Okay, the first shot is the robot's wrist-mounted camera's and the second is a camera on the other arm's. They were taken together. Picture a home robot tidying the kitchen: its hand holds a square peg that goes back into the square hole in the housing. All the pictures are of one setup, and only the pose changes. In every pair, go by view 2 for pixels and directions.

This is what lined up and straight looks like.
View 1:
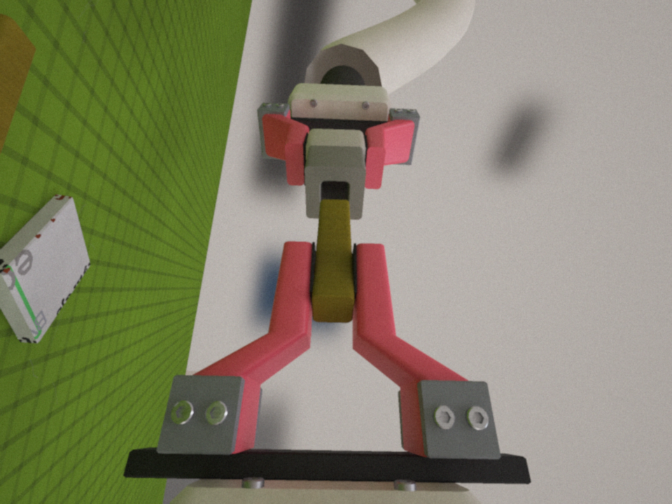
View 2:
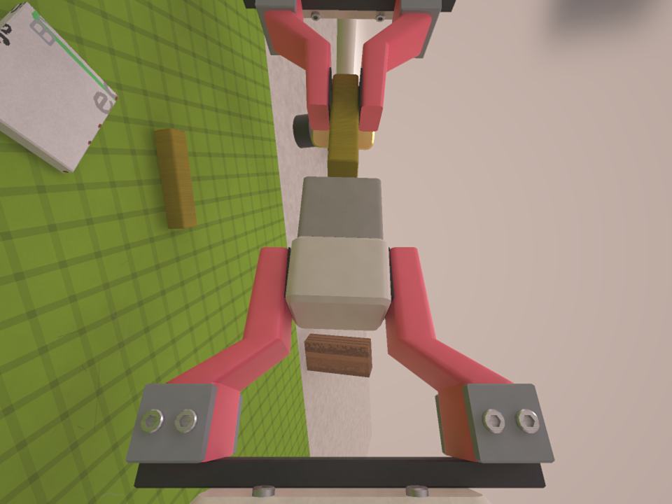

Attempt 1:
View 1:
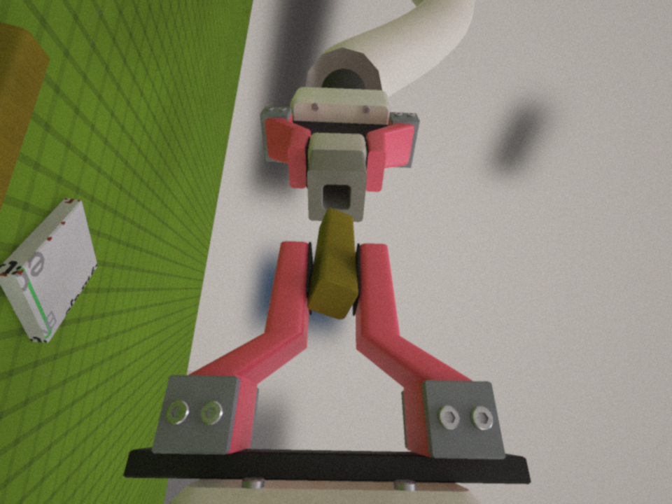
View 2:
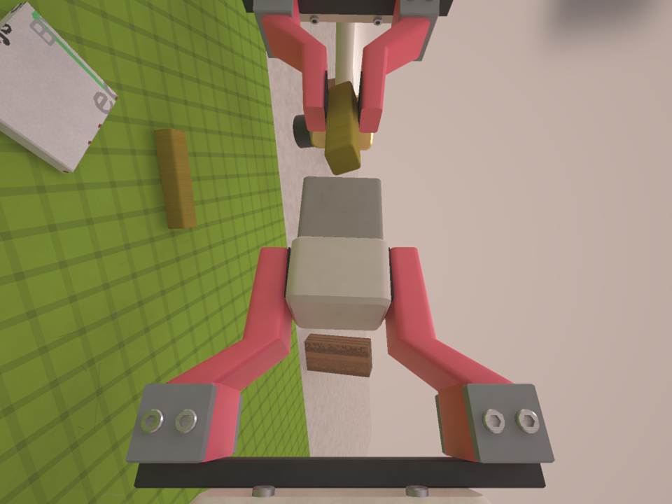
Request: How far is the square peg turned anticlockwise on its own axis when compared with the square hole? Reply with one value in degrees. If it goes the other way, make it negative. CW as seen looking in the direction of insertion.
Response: -21
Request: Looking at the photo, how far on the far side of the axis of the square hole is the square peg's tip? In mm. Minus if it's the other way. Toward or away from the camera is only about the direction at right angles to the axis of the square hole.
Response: -2.8
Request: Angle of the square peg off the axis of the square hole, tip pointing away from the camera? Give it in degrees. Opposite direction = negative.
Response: -10
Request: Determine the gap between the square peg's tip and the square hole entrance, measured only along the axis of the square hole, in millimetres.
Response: 18.4

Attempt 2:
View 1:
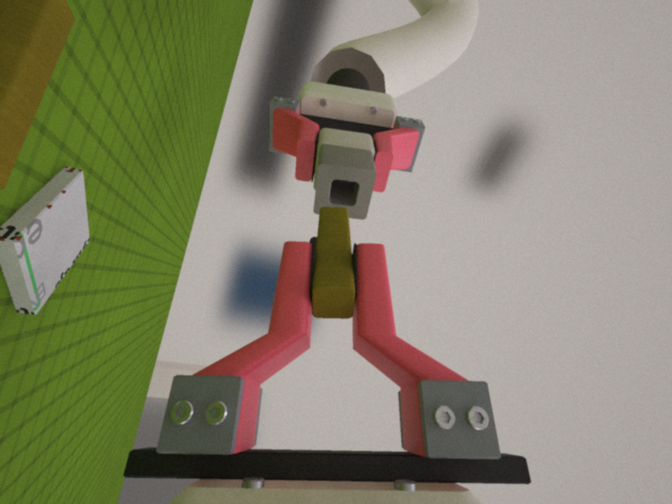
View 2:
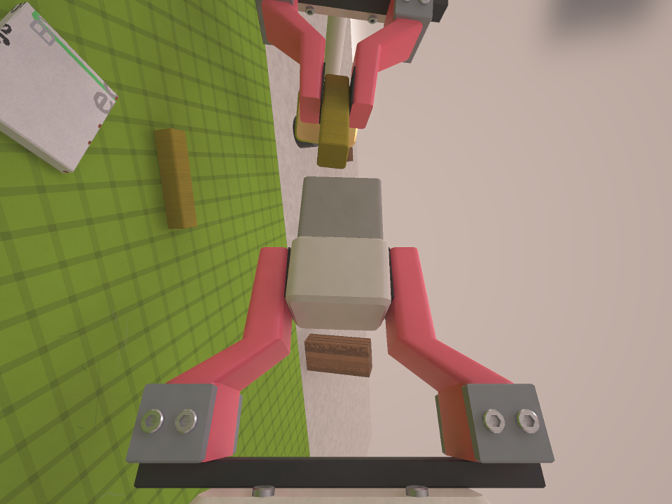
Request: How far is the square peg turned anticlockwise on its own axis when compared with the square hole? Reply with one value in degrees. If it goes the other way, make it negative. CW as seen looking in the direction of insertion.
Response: 6
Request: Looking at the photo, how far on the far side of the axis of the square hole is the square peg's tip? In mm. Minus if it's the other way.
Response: -1.9
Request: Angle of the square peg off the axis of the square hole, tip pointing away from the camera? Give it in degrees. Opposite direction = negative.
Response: -7
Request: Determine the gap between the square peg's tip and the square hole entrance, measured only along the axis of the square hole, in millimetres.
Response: 21.4
